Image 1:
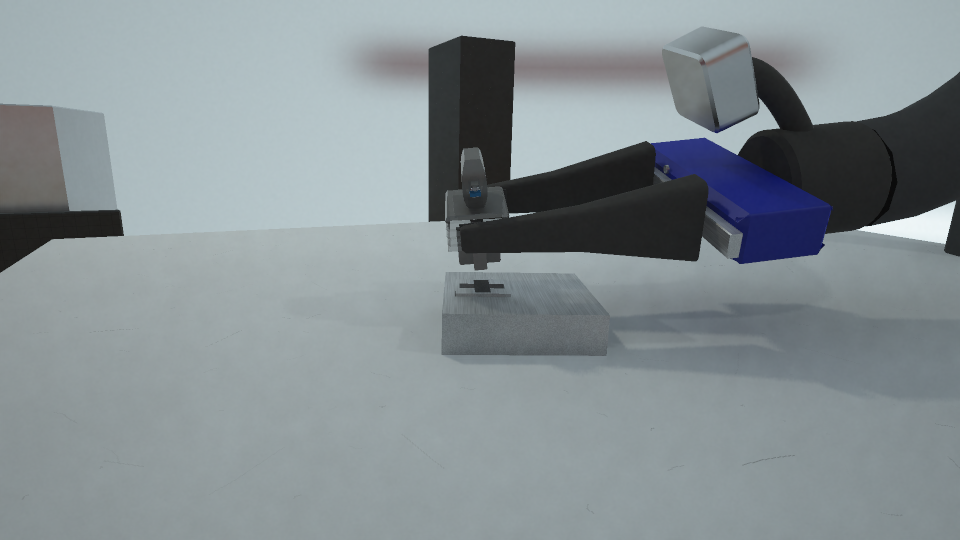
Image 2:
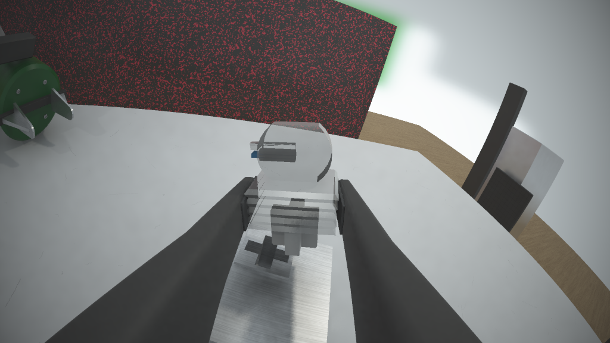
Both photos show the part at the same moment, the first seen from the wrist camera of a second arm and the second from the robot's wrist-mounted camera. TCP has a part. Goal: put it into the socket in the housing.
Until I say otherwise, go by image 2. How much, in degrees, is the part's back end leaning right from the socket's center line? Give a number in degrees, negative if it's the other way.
-15
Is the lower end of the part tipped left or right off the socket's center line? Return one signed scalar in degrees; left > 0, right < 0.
-15
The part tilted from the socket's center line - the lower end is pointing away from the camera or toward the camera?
Toward
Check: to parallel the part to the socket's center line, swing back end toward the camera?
Yes
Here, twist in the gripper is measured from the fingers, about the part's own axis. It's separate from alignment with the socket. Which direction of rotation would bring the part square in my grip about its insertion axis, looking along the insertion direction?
Counterclockwise
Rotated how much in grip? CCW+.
-4°
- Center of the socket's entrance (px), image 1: (481, 285)
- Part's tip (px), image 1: (479, 260)
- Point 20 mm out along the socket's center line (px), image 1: (482, 249)
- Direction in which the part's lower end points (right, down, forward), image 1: [0.07, 0.87, 0.49]
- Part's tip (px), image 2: (295, 242)
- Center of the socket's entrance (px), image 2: (267, 251)
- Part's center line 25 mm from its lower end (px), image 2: (295, 199)
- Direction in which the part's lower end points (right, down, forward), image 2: [-0.02, 0.93, 0.36]
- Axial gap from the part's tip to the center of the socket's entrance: 11.1 mm
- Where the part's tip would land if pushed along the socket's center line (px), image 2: (290, 256)
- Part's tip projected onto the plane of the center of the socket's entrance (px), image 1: (479, 279)
